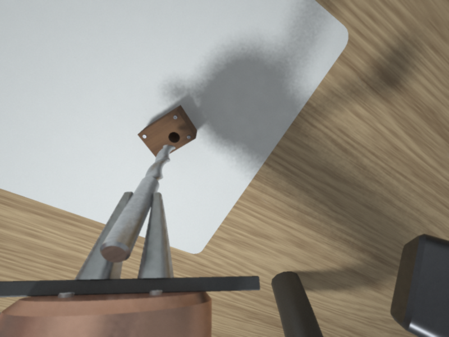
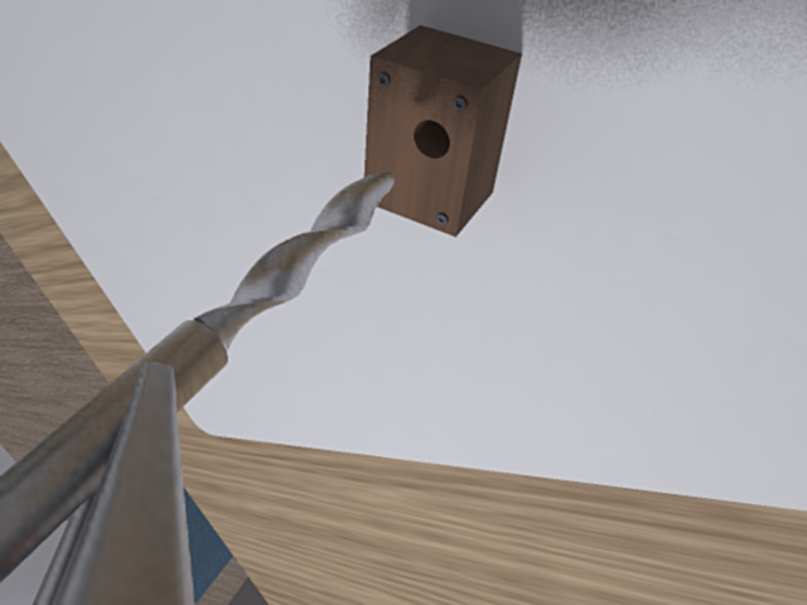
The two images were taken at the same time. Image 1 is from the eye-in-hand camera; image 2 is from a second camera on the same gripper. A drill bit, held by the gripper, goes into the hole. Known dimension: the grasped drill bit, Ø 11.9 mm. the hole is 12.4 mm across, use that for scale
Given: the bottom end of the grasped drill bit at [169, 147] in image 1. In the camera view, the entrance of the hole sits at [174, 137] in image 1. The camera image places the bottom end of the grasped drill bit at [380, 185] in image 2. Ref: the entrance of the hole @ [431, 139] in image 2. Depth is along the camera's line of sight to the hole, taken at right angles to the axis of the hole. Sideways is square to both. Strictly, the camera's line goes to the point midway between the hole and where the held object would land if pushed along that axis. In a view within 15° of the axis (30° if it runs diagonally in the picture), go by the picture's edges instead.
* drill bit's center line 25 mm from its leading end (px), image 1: [163, 157]
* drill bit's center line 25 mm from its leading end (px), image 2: [329, 231]
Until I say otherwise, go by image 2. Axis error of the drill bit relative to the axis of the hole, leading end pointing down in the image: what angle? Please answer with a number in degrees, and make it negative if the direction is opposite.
0.0
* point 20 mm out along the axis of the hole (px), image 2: [400, 167]
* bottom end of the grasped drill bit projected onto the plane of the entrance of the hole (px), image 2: [431, 139]
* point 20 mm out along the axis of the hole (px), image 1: [171, 143]
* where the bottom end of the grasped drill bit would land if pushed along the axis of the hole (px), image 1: [174, 137]
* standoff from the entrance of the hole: 31.3 mm
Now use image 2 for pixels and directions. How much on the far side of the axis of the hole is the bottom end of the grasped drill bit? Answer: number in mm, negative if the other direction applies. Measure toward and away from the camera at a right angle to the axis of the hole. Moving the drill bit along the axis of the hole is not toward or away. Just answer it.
-0.1
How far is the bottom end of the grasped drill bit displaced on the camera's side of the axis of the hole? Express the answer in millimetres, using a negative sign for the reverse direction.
0.1
